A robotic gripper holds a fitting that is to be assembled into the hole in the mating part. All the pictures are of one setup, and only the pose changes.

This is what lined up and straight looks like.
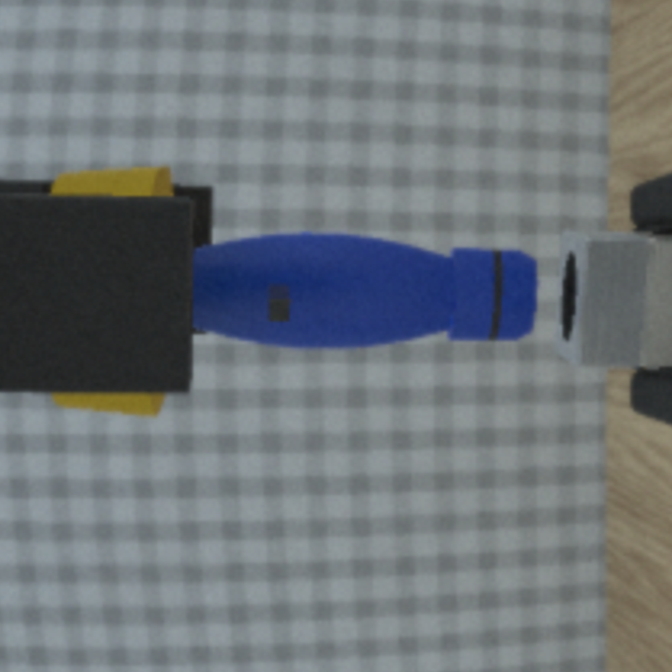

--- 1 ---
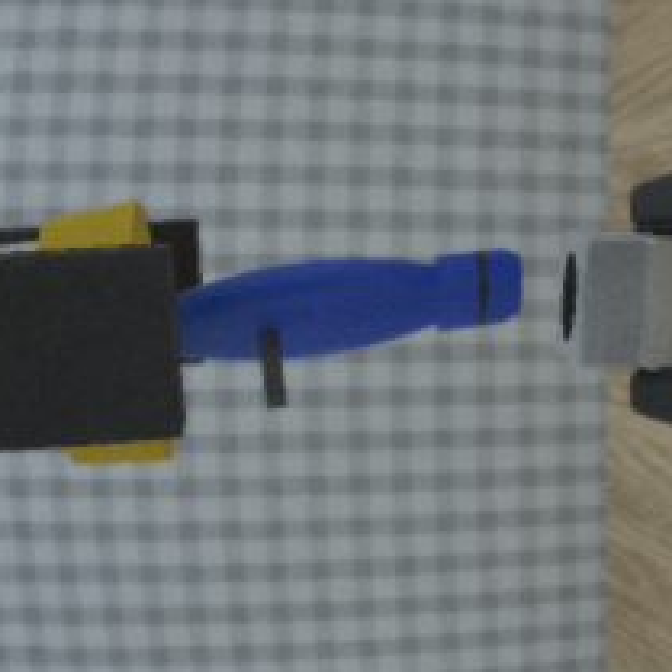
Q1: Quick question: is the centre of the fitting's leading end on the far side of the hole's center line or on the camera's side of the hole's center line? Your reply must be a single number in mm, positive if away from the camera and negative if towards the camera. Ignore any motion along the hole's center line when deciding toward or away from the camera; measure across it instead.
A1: +1

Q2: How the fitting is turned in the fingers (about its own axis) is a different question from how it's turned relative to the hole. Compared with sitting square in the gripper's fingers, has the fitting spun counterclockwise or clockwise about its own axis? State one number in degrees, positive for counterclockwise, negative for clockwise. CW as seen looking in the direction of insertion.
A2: -32

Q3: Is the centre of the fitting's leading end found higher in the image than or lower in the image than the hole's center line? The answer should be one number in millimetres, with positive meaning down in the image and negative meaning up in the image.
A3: -1

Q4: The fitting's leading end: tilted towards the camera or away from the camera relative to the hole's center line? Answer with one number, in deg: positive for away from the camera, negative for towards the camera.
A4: -1

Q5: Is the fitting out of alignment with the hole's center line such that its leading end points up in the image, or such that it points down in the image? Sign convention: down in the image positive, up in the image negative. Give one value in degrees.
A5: -8
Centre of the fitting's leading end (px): [517, 284]

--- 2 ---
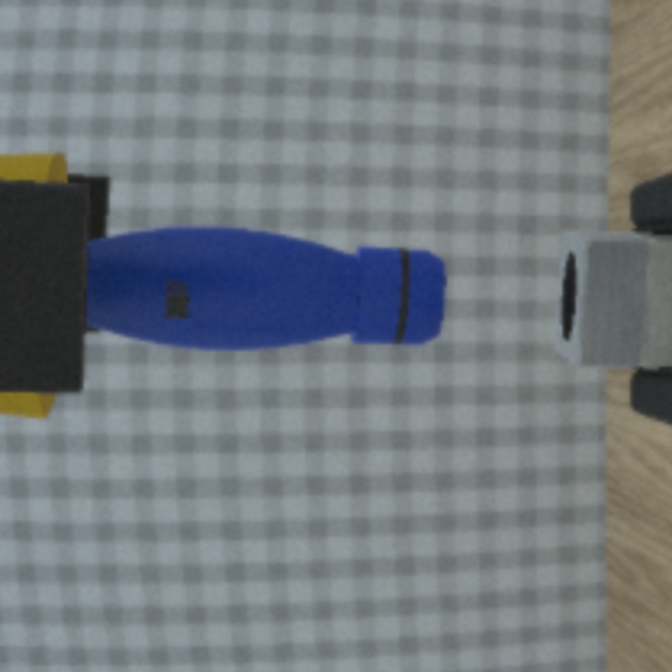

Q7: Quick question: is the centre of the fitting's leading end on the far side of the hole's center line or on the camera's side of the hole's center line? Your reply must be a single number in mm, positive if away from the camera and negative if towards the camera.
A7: -2

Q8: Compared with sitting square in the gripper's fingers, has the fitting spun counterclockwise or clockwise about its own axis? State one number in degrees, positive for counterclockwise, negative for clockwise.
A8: 0

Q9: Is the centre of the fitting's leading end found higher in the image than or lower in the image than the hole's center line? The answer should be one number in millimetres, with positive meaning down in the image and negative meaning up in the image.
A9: 0

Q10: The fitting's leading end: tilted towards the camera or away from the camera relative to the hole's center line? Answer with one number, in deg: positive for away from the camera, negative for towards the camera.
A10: +6

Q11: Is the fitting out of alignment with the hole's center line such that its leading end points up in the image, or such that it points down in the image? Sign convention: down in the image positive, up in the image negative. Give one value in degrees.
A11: +1
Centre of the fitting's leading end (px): [439, 298]

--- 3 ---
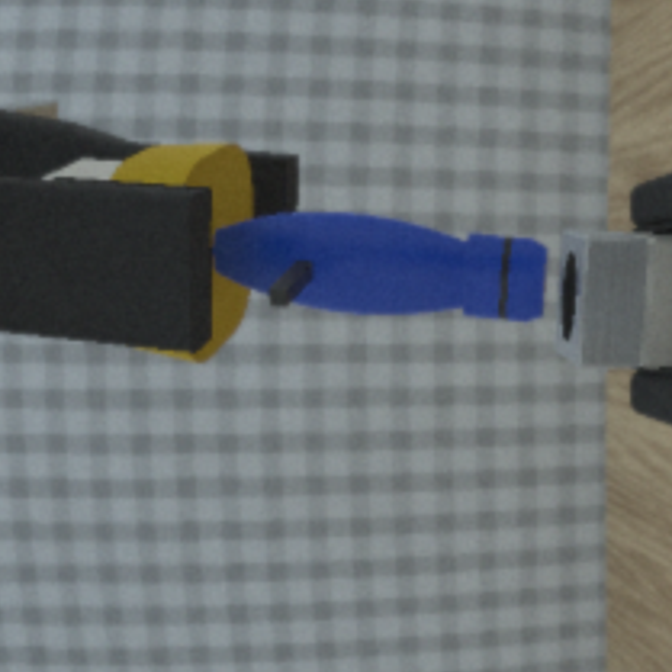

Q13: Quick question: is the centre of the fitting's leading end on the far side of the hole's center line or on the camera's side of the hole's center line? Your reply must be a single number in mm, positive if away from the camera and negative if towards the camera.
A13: +4

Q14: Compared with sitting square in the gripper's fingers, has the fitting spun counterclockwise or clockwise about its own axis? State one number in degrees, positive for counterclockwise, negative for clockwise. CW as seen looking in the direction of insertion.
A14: -5

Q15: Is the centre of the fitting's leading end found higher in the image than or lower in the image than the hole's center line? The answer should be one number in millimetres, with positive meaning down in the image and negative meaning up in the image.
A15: -2

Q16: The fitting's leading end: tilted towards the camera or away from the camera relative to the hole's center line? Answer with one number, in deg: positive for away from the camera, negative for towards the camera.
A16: -20

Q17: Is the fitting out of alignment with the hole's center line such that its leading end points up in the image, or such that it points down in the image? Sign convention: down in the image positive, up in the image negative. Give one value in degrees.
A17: +4
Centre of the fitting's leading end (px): [545, 282]

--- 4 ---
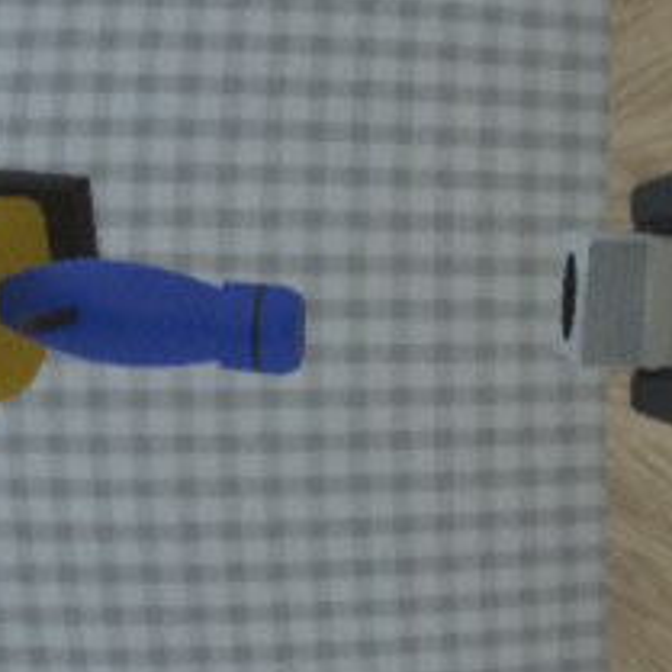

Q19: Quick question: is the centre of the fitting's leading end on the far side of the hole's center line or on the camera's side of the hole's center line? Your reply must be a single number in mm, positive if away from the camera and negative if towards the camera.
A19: +6

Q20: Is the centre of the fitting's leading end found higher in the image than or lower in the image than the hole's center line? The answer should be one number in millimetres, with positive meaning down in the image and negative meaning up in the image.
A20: +4

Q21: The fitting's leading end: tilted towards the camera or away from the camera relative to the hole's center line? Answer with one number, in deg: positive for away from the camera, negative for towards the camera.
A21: -19

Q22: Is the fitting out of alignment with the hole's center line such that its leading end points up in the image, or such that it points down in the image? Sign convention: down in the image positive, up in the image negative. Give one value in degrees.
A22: +4
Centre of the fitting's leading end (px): [300, 332]

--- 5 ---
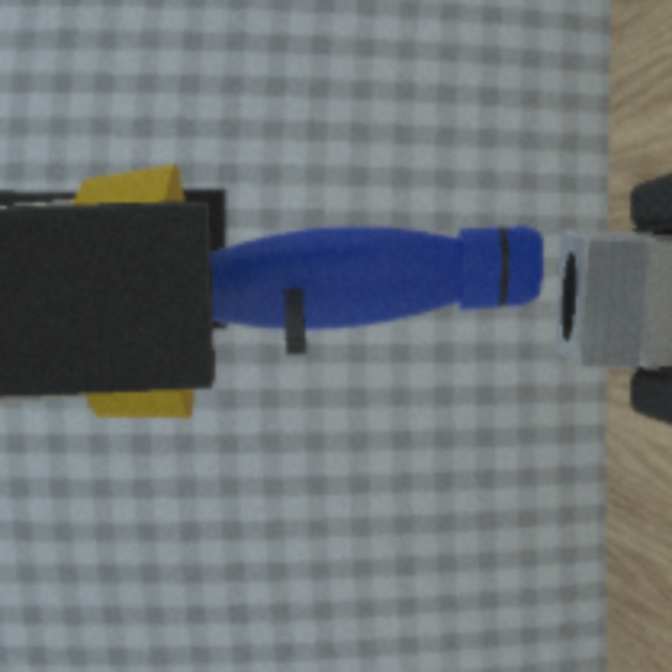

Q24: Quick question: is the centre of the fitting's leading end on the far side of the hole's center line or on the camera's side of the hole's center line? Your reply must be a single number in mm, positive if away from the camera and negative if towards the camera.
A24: +3

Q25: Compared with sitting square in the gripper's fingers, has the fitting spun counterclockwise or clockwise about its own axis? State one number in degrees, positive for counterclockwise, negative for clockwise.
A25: -22

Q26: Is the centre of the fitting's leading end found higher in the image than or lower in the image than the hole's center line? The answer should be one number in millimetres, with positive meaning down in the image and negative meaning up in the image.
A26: -3

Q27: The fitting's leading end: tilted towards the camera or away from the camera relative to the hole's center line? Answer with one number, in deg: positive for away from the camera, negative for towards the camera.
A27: -2

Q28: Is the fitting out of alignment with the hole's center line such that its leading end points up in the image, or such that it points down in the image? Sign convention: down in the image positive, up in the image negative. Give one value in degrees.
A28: -5
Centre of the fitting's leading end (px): [538, 265]

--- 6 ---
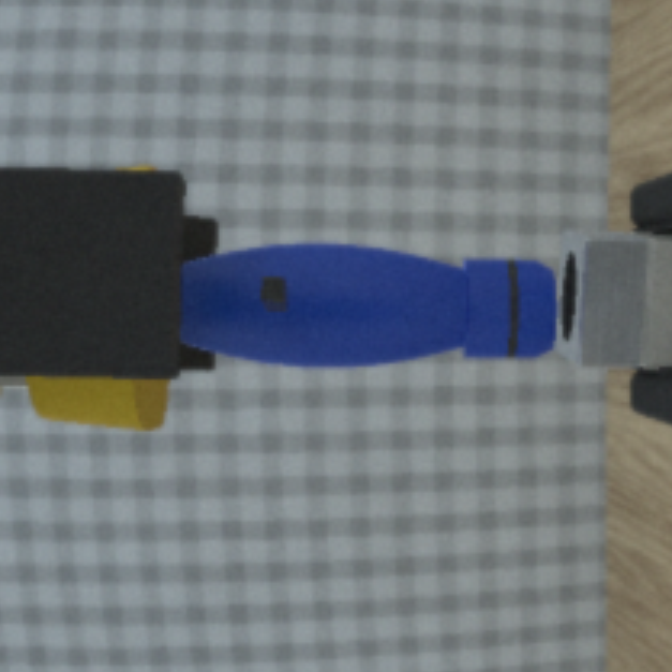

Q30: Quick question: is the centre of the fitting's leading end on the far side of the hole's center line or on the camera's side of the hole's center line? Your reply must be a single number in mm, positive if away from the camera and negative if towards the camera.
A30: -8

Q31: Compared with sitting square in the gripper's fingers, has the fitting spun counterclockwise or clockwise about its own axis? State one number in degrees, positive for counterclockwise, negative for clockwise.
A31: +3

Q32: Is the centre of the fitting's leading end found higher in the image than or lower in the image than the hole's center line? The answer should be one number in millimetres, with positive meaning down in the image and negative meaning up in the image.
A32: +1

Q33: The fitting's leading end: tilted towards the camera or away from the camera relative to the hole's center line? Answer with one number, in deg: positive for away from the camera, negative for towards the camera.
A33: -3

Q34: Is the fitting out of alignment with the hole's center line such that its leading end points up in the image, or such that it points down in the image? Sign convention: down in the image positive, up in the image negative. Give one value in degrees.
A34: 0
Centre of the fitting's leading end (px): [552, 309]

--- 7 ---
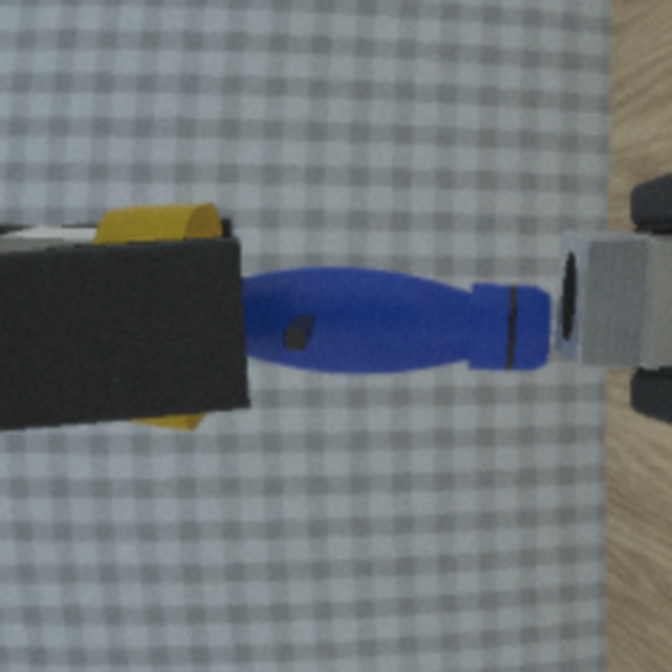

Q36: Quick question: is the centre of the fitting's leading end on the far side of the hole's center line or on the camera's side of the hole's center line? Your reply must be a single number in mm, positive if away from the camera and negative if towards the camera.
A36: +5

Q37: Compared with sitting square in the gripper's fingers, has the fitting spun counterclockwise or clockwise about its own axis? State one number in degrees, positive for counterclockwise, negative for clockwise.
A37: 0

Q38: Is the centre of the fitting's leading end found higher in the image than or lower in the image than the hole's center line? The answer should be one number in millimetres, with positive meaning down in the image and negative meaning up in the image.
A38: +4

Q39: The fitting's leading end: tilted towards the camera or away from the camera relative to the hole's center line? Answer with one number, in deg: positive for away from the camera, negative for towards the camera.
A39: -8

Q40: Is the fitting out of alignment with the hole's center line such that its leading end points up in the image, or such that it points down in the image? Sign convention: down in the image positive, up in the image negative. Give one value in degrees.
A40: +2
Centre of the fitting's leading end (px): [548, 329]
